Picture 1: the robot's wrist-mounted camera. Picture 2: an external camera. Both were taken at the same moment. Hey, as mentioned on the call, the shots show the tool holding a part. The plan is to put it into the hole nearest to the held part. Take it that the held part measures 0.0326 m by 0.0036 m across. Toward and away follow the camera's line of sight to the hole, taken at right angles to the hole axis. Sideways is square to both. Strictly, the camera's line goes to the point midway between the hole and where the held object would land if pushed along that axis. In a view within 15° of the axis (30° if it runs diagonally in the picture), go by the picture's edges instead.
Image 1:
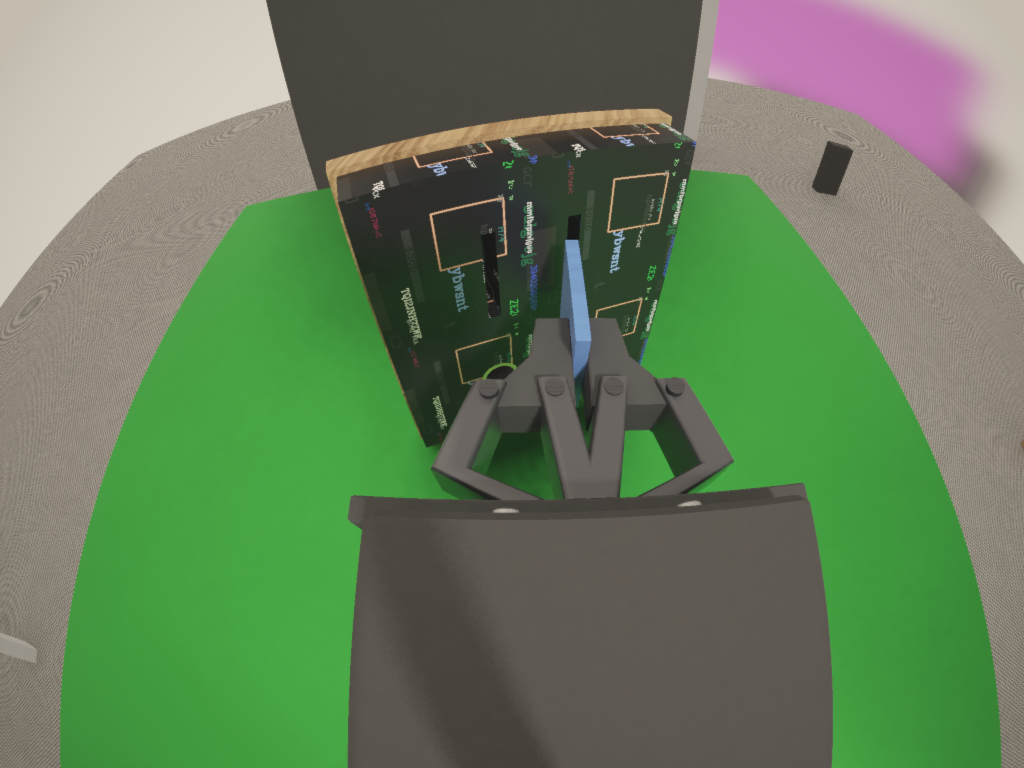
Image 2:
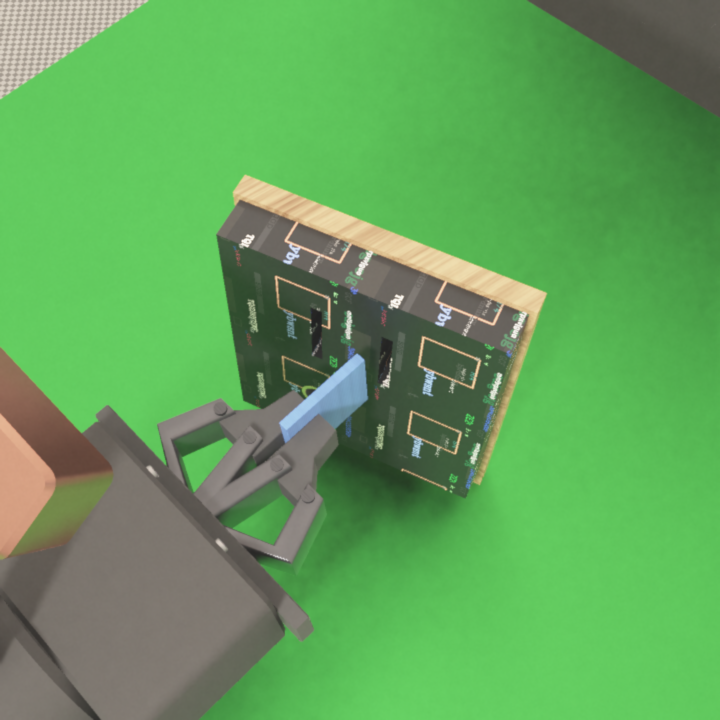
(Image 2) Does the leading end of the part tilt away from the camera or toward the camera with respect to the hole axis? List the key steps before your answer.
If it were straight, the part would be seen about 64° from end-on
It's seen about 74° from end-on
Its rear end leans 74 - 64 = 10° away from the camera, so its leading end points toward the camera
Answer: toward
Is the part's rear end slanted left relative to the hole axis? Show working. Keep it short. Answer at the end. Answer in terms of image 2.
Leading end at x=362, y=377
10 mm back along its center line: x=342, y=395
If it were straight, that would be at x=350, y=399
The difference has a component of 9.3 px left
At about 2.86 px/mm, that's 9.3 / 2.86 = 3.3 mm
Its rear end leans asin(3.3 / 10) = 19° that way, so its leading end points right
Answer: yes
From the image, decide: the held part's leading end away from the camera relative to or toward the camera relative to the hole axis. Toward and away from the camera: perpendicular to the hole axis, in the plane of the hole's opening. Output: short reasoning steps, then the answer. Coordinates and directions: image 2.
Image 2: leading end at x=362, y=377, hole at x=384, y=363
Image 1: leading end at x=568, y=279, hole at x=571, y=258
Let g be the gap along the axis, d the offset away from image 2's camera, and s the offset to the right in image 2
s ≈ -4.6 mm
In image 2 it looks 8.0 mm out along the axis: 0.89 g + 0.46 d = 8.0
In image 1 it looks -4.8 mm across the axis (right is positive): -0.69 d + 0.73 s = -4.8
Solving: g = 7.9 mm, d = 2.1 mm
Answer: away
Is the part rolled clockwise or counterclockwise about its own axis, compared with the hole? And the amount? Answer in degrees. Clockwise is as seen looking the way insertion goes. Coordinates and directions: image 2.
counterclockwise, 1 deg
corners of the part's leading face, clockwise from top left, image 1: x=565, y=239, x=577, y=239, x=570, y=313, x=559, y=313
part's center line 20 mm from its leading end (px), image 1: x=573, y=330
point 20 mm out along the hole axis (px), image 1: x=600, y=297
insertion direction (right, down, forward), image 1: [-0.34, -0.75, 0.57]
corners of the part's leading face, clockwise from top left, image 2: x=357, y=353, x=364, y=360, x=367, y=398, x=361, y=392
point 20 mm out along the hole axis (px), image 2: x=361, y=408
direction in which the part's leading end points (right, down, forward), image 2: [0.72, -0.64, 0.28]
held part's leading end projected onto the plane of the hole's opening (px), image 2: x=372, y=359
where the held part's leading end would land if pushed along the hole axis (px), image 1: x=557, y=264
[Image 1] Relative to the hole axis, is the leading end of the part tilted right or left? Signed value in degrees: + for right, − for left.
20
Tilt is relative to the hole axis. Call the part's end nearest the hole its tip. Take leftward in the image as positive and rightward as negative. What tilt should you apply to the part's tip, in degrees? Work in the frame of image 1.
20°
